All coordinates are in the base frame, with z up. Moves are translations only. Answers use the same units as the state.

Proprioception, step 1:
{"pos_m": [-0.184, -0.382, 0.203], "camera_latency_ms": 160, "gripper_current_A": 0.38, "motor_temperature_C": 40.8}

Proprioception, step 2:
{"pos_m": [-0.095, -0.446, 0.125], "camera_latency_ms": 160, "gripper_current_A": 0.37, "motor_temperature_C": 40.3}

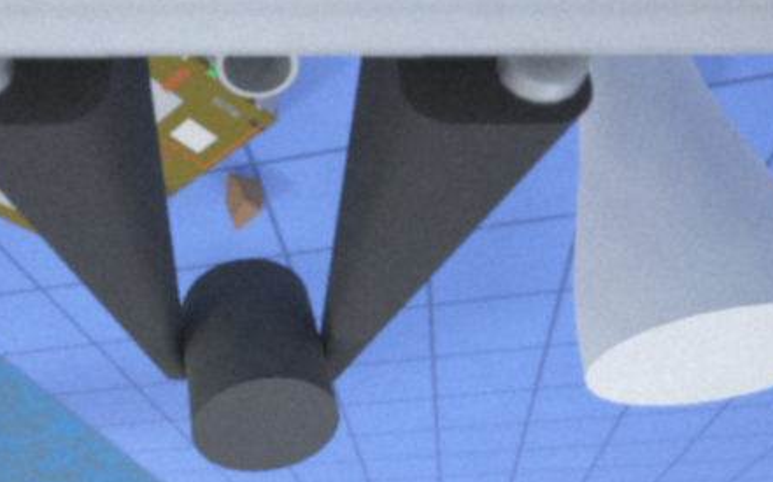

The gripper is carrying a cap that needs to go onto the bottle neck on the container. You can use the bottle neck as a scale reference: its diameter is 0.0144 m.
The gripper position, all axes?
[-0.095, -0.446, 0.125]
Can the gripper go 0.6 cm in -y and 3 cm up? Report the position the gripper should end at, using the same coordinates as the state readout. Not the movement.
[-0.095, -0.452, 0.155]
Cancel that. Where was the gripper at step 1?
[-0.184, -0.382, 0.203]
